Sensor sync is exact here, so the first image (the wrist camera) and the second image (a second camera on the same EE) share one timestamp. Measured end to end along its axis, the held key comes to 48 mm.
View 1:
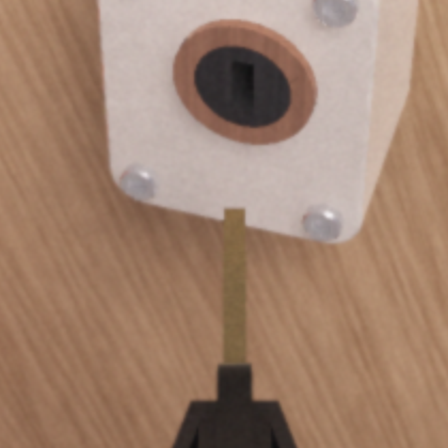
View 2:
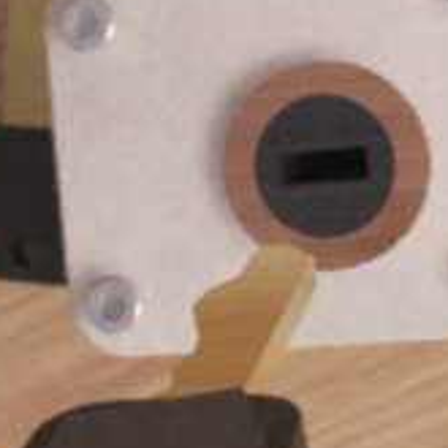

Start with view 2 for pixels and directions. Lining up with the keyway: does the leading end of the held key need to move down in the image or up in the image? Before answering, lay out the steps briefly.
Tip at (275, 259), keyway at (323, 166)
Gap along the axis ≈ 25.5 mm
Pushed straight in, it lands at (339, 236)
Its miss has a component of 69.4 px down in the image
Scale that way ≈ 10.16 px/mm
Offset = 69.4 / 10.16 = 6.8 mm
Answer: up
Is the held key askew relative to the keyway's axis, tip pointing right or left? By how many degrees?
left, 1°
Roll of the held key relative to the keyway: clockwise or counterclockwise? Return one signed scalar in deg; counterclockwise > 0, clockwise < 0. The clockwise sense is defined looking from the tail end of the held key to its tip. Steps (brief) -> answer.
Across its tip, its midline runs from (261, 260) to (289, 258)
Matched to the keyway, that would run from (261, 260) to (289, 258)
So it's rolled about 0°
Answer: 0
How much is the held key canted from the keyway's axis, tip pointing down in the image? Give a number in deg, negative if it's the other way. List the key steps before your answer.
Tip at (275, 259)
20 mm back along its center line: (217, 363)
If it were straight, that would be at (208, 284)
The difference has a component of 80.5 px down in the image
At about 13.31 px/mm, that's 80.5 / 13.31 = 6.0 mm
Its tail end leans asin(6.0 / 20) = 17° that way, so its tip points up in the image
Answer: -17
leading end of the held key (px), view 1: (234, 215)
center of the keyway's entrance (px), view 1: (242, 87)
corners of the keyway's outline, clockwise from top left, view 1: (231, 60), (253, 64), (253, 114), (231, 109)
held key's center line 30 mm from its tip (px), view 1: (234, 410)
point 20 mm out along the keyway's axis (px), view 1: (196, 180)
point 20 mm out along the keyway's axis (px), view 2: (273, 176)
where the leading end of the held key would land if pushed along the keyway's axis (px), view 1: (290, 91)
